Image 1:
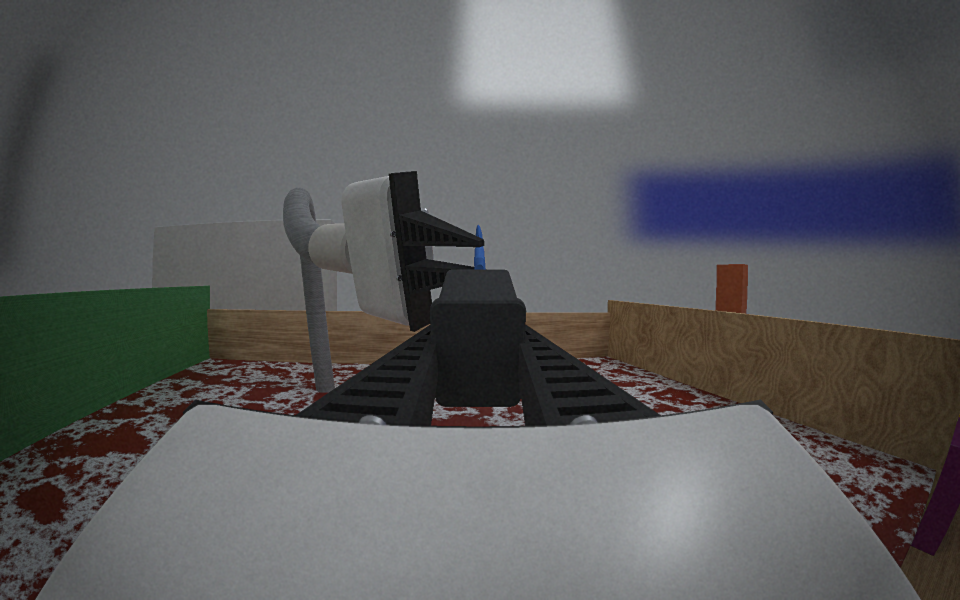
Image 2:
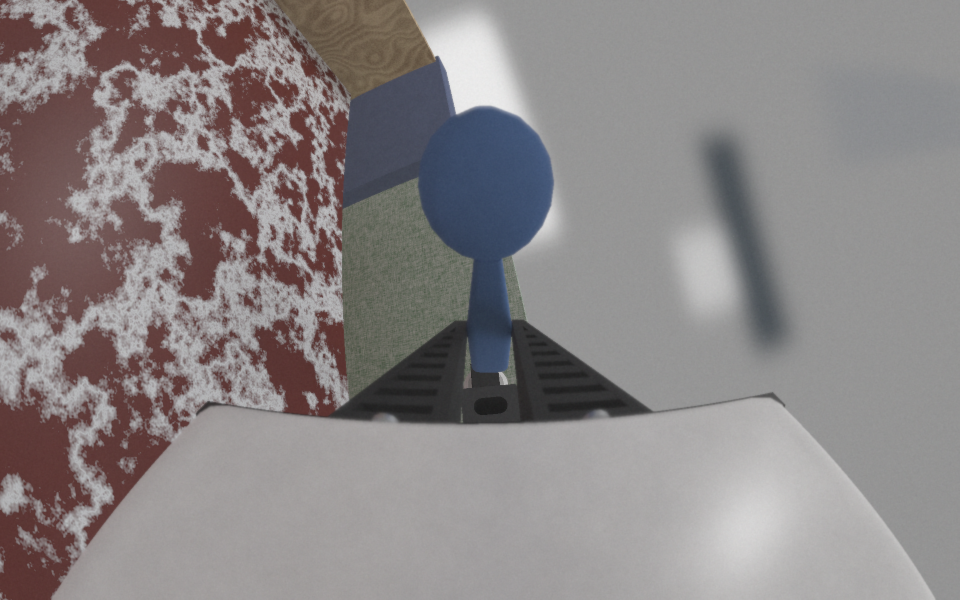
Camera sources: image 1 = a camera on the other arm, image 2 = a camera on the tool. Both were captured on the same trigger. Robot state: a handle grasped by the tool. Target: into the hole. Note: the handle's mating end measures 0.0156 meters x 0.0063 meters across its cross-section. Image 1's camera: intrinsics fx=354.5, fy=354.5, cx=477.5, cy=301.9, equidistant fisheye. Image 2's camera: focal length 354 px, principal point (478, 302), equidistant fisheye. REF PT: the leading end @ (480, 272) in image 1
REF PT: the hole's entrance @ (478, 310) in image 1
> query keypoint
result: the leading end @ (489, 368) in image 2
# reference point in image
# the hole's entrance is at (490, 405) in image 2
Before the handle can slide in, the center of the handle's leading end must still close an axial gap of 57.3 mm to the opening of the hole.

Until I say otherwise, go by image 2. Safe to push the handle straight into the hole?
No. Twist the handle 5 deg counterclockwise, as seen from its back end. Then guide it straight in.
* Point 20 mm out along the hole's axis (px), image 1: (478, 294)
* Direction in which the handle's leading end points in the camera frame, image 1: [0.00, 0.34, -0.94]
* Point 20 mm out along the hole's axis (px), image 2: (490, 395)
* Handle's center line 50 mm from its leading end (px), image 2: (488, 309)
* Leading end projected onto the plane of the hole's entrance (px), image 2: (490, 403)
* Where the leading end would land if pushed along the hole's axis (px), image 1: (481, 310)
